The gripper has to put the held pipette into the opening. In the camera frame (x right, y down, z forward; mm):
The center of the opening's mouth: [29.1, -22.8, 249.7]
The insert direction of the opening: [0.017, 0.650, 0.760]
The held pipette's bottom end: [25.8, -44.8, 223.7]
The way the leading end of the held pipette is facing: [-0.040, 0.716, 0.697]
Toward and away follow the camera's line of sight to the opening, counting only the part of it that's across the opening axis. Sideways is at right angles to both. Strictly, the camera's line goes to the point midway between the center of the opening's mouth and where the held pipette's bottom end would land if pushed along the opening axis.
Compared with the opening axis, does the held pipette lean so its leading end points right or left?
left
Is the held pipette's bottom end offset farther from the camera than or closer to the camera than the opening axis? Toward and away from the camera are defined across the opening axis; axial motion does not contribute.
closer
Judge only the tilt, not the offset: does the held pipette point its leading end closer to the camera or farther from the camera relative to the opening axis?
closer
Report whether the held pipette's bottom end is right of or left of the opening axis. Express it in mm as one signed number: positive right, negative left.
-2.7
